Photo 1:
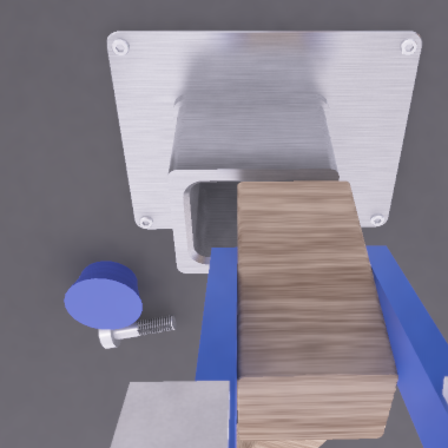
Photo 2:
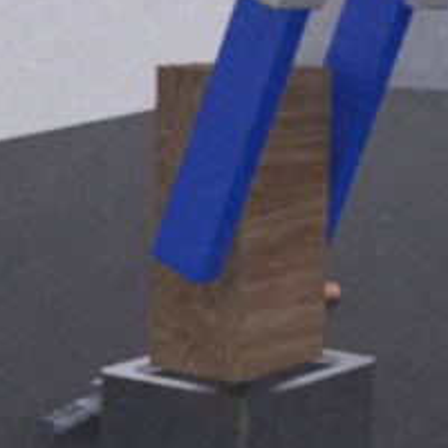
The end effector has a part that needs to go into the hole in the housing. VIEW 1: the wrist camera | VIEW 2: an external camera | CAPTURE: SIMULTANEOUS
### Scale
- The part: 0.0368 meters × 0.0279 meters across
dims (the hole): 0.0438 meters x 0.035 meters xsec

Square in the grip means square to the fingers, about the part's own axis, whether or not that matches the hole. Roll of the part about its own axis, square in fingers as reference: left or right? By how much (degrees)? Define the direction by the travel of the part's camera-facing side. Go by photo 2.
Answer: 0°
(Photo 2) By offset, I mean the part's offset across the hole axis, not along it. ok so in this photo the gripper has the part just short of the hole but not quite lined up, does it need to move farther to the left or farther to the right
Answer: farther to the right
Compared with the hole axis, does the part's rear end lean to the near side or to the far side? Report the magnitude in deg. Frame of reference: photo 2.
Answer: 0°
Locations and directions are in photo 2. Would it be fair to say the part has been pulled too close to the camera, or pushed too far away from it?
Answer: pulled
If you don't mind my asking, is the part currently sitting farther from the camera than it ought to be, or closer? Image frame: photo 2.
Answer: closer
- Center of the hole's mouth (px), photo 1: [253, 224]
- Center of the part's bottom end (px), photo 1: [292, 213]
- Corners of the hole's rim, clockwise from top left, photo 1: [187, 185], [319, 184], [312, 259], [194, 260]
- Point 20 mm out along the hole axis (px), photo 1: [254, 264]
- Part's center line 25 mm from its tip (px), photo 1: [298, 266]
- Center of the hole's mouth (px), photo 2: [241, 364]
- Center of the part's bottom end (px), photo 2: [238, 361]
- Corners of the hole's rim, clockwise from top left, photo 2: [132, 369], [239, 341], [346, 359], [244, 391]
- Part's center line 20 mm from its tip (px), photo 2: [240, 281]
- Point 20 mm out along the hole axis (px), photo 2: [243, 287]
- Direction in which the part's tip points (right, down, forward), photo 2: [-0.04, 1.00, 0.09]
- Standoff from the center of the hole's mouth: 4.5 mm
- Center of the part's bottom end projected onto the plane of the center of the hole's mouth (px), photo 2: [237, 378]
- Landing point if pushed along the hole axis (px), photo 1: [291, 205]
